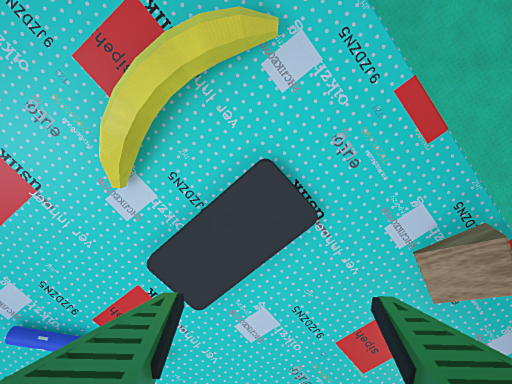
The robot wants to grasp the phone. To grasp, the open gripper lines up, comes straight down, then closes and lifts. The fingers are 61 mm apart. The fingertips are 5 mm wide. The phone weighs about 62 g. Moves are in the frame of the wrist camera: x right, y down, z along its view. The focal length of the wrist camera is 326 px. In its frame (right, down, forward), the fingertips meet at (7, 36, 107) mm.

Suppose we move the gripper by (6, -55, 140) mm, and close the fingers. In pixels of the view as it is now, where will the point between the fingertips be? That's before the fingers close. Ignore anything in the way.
(272, 165)

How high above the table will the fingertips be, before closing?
6 mm

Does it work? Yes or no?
No

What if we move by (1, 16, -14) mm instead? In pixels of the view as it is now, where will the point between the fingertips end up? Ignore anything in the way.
(283, 374)

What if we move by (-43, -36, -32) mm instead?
(98, 191)
